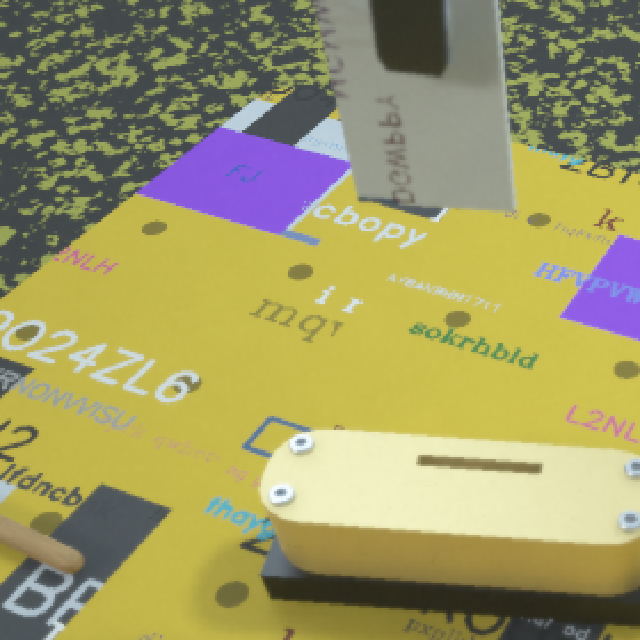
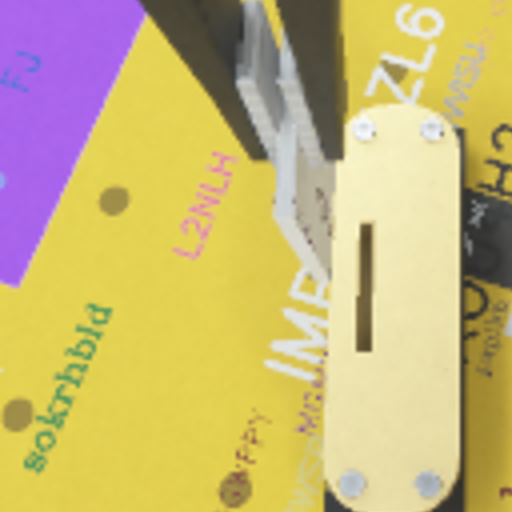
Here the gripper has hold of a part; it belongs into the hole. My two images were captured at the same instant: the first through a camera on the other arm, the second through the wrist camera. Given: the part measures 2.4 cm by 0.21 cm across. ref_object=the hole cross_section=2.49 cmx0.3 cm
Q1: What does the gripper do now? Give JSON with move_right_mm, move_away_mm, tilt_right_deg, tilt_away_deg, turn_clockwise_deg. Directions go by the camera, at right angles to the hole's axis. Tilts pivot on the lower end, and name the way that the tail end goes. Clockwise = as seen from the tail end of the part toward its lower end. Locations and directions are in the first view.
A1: {"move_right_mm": 0.0, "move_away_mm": 0.0, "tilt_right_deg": 0, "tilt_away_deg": 0, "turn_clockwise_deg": 0}
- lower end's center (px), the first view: x=437, y=204
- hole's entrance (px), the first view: x=479, y=464
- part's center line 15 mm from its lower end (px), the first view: x=423, y=111
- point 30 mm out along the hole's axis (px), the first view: x=460, y=348
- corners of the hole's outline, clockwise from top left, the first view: x=418, y=454, x=542, y=463, x=540, y=474, x=415, y=465
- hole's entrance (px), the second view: x=365, y=285
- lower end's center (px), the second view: x=327, y=196
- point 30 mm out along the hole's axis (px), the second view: x=349, y=247
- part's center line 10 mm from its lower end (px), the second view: x=317, y=173
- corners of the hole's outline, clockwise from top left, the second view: x=359, y=221, x=375, y=221, x=371, y=352, x=355, y=352
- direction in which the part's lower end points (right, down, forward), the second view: [0.01, 0.33, 0.94]
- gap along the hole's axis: 58.8 mm
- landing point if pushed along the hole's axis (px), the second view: x=365, y=285
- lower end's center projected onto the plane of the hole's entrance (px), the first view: x=479, y=464
